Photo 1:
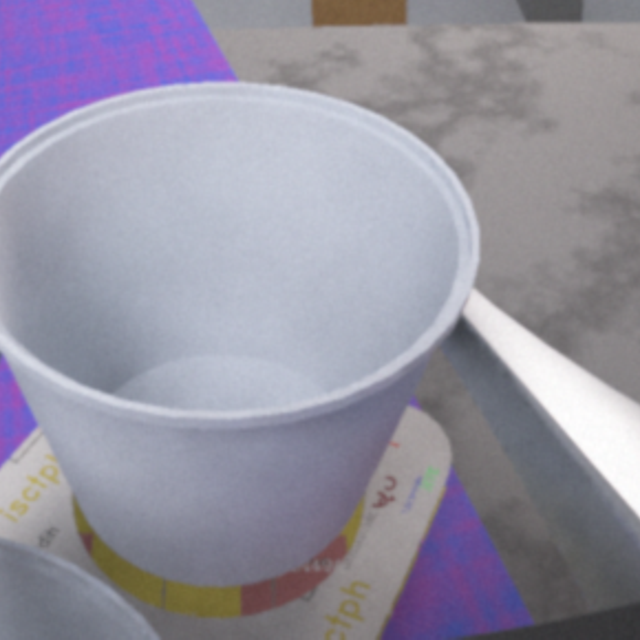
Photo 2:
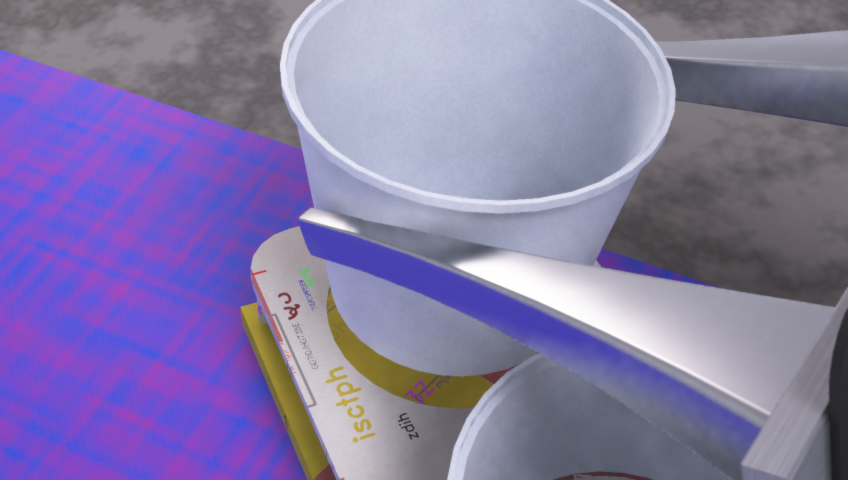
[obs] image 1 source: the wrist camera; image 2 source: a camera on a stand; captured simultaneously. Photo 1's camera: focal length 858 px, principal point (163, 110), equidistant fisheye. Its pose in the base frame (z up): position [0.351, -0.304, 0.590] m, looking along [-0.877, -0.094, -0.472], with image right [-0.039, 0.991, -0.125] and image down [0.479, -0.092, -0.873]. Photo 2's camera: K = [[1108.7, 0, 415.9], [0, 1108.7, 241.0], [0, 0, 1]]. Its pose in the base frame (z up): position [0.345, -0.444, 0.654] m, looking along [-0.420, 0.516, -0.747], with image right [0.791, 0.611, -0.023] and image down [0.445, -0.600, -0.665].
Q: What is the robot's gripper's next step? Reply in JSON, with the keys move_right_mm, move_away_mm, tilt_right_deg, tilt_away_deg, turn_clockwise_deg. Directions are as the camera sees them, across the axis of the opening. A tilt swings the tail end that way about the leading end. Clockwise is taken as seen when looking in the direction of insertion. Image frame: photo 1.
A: {"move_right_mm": -0.1, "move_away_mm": -0.7, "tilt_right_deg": 0, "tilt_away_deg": 0, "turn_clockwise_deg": 0}
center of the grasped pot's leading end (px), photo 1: (219, 459)
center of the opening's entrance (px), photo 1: (218, 488)
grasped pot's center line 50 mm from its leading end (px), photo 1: (218, 264)
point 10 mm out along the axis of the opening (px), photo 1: (218, 459)
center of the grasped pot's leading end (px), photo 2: (451, 278)
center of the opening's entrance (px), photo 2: (450, 306)
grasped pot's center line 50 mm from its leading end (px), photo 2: (473, 107)
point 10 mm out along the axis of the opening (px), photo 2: (454, 278)
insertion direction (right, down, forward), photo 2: [-0.06, 0.69, 0.72]
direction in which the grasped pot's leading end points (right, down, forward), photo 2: [-0.06, 0.69, 0.72]
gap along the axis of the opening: 9.1 mm
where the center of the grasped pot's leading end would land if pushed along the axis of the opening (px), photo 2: (447, 305)
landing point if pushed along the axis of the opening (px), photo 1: (218, 485)
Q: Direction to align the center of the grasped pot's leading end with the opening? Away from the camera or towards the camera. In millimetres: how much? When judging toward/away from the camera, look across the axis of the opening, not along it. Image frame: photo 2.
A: towards, 0.4 mm
